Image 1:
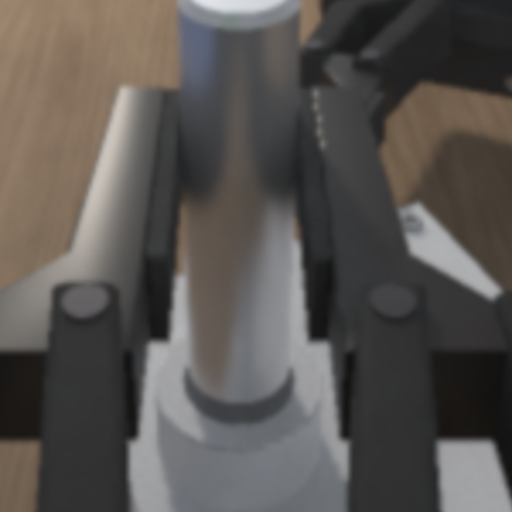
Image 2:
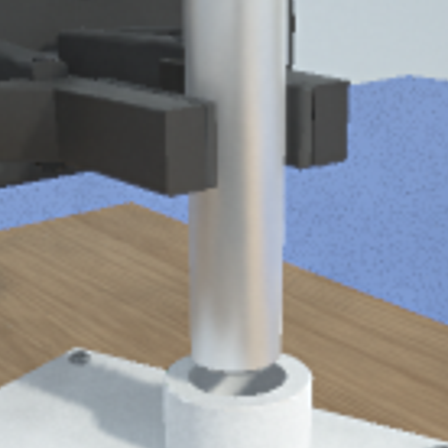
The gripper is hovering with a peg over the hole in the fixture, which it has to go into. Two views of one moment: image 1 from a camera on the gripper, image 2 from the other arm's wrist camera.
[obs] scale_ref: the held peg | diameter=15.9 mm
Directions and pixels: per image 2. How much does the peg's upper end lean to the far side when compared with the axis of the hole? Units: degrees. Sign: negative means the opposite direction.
0
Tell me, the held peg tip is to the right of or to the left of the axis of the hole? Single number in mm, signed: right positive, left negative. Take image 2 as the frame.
-0.2
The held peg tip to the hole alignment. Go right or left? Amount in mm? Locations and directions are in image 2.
0.2 mm right
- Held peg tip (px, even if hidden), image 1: (238, 367)
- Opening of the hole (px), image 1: (239, 378)
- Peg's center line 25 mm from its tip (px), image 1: (238, 242)
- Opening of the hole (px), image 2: (237, 375)
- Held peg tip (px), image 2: (235, 360)
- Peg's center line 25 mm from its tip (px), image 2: (235, 224)
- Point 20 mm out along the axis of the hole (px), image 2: (237, 269)
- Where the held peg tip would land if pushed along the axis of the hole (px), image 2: (235, 374)
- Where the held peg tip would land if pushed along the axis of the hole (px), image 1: (238, 380)
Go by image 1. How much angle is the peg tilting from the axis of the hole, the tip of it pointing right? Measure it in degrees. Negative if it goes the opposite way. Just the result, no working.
0
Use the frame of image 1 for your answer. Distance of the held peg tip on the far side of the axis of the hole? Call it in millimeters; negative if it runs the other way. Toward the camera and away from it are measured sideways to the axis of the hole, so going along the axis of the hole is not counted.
-0.4
